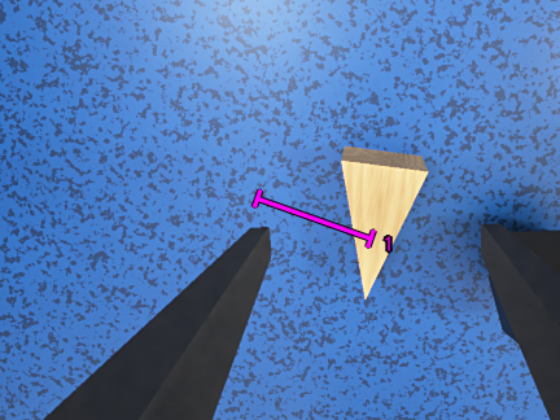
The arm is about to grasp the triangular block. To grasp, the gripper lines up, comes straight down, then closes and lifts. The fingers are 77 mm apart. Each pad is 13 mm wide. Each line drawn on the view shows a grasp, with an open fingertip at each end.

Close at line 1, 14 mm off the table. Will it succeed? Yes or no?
No
